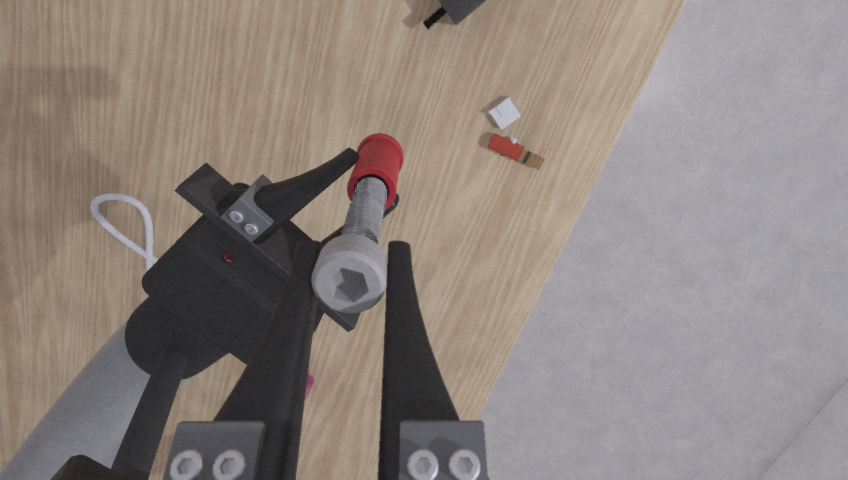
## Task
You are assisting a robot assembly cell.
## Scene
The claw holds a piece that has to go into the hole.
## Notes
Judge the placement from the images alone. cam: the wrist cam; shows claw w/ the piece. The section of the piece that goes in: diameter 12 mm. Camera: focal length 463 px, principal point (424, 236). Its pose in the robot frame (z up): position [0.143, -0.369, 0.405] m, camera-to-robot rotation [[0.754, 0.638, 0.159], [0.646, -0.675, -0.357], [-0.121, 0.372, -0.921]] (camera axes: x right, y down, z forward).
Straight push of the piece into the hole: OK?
Yes. It's lined up and straight, so slide it straight in.

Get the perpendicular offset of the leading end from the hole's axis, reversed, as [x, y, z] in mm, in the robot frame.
[0.0, 0.0, 0.0]

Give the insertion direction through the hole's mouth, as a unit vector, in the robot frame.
[-0.15, -0.02, -0.99]

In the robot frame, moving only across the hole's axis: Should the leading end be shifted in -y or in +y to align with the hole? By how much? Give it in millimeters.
0 mm

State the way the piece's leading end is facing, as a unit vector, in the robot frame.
[-0.15, -0.02, -0.99]
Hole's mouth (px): (371, 191)
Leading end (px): (371, 191)
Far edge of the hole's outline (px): (367, 206)
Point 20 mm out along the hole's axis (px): (366, 212)
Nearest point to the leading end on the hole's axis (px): (371, 191)
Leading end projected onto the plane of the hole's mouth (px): (371, 191)
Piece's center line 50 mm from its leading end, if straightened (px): (355, 257)
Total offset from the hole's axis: 0 mm
